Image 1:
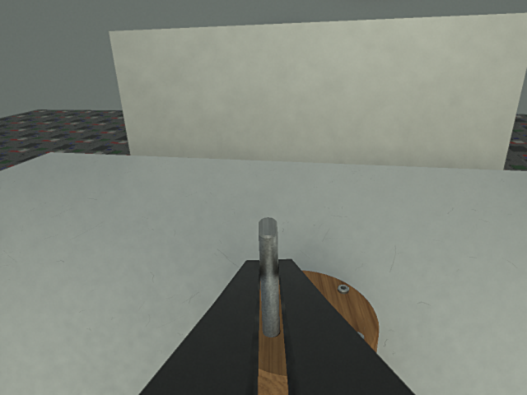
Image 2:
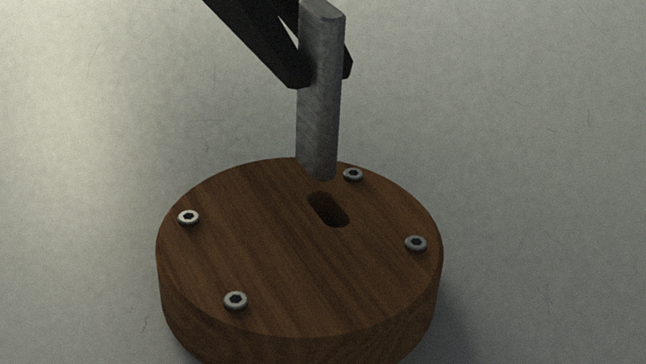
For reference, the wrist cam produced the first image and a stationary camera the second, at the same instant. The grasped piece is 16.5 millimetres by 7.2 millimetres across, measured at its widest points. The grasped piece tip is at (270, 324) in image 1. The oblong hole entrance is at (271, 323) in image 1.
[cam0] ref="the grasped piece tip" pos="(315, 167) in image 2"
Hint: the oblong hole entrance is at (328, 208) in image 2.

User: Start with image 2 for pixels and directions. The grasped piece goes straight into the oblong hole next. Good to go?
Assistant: No. Move the grasped piece 4 mm right and 9 mm toward the camera. Then slide it straight in.
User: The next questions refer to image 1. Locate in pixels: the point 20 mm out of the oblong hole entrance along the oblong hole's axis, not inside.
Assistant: (270, 287)
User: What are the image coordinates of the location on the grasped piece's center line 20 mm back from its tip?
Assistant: (269, 286)
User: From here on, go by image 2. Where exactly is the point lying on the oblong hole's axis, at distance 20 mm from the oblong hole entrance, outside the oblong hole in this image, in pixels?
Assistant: (332, 148)
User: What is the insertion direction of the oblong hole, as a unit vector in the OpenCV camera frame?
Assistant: [-0.04, 0.81, 0.58]
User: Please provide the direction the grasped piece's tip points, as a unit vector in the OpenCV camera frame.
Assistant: [-0.04, 0.81, 0.58]
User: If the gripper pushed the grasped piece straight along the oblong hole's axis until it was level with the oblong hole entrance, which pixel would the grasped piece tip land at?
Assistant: (314, 189)
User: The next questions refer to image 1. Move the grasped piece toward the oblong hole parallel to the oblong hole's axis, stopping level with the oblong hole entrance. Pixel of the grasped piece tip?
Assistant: (271, 338)
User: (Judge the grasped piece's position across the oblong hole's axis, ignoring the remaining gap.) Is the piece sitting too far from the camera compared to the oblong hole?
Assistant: No
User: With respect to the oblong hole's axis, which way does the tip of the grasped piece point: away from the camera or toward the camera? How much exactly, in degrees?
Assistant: 0.0 degrees
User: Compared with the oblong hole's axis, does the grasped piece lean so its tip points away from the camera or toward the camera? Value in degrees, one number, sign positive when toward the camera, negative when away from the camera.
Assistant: 0.0
